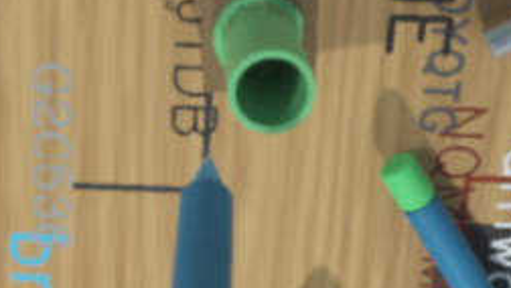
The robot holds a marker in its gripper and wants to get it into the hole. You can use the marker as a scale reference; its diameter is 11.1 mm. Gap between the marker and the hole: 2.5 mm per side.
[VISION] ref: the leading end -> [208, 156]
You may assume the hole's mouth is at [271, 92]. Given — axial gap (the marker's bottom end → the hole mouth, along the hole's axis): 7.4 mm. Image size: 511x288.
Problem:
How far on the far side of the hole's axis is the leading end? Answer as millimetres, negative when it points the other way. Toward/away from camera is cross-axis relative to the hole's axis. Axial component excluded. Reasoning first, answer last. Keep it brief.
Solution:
Leading end at [208, 156], hole at [271, 92]
Gap along the axis ≈ 7.4 mm
Pushed straight in, it lands at [207, 143]
Its miss has a component of 42.3 px farther from the camera
Scale that way ≈ 4.24 px/mm
Offset = 42.3 / 4.24 = 10.0 mm
Final answer: 10.0
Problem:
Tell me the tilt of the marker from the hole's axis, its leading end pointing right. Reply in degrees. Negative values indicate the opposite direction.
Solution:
4
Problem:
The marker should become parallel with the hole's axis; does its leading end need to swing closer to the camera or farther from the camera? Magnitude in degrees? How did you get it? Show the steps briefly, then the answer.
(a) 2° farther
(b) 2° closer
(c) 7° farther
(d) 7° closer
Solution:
If it were straight, the marker would be seen about 23° from end-on
It's seen about 30° from end-on
Its back end leans 30 - 23 = 7° farther from the camera, so its leading end points closer to the camera
Final answer: c
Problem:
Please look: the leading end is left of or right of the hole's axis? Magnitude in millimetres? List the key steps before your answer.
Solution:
Leading end at [208, 156], hole at [271, 92]
Gap along the axis ≈ 7.4 mm
Pushed straight in, it lands at [207, 143]
Its miss has a component of 69.8 px left
Scale that way ≈ 4.55 px/mm
Offset = 69.8 / 4.55 = 15.3 mm
Final answer: 15.3 mm left
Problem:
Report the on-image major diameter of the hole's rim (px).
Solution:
74
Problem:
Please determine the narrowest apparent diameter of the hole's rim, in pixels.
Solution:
69
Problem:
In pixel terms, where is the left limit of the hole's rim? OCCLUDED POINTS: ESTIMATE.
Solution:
[235, 97]
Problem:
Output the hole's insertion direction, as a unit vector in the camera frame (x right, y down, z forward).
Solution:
[0.00, -0.39, 0.92]
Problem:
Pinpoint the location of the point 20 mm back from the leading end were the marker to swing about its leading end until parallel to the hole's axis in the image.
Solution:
[210, 194]
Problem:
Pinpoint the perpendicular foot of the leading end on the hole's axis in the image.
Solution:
[274, 104]
